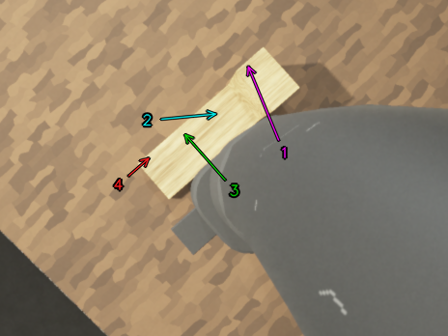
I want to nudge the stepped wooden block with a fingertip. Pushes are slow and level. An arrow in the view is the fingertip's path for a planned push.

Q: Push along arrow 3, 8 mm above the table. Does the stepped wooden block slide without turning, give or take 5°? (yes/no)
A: no
